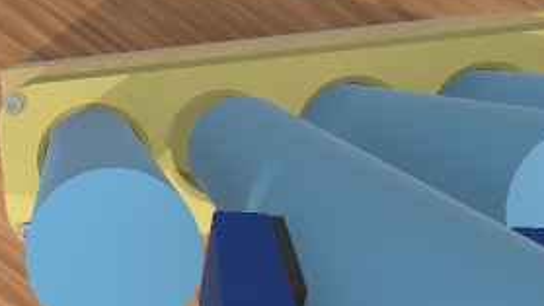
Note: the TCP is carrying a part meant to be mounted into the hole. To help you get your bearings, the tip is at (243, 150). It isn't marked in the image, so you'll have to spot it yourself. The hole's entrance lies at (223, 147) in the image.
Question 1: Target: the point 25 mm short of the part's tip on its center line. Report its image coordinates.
(269, 174)

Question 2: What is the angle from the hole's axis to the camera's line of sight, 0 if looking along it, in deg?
15

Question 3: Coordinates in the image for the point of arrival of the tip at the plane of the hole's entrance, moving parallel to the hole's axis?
(223, 138)

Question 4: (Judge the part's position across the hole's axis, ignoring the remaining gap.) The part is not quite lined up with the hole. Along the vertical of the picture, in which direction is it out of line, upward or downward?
Upward

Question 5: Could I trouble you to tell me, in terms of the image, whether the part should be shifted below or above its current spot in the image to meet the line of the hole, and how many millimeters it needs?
Below, 2.5 mm

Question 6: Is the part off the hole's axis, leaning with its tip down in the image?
no

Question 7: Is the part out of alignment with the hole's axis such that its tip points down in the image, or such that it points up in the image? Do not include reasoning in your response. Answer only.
up

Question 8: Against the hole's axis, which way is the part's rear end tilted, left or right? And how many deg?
1° left

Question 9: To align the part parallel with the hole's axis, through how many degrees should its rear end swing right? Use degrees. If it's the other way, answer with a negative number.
1
